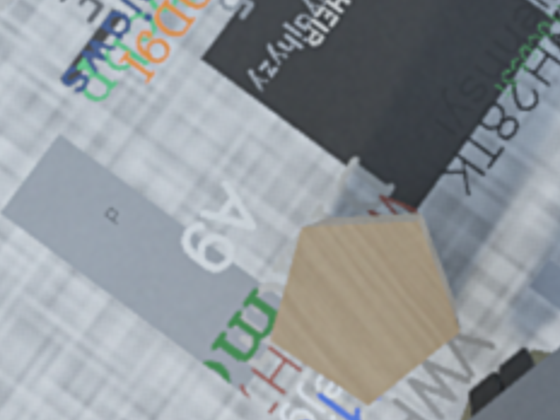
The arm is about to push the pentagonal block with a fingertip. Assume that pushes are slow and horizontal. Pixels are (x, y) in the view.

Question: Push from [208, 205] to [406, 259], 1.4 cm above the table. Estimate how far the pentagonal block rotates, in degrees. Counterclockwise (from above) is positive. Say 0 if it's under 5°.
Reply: -41
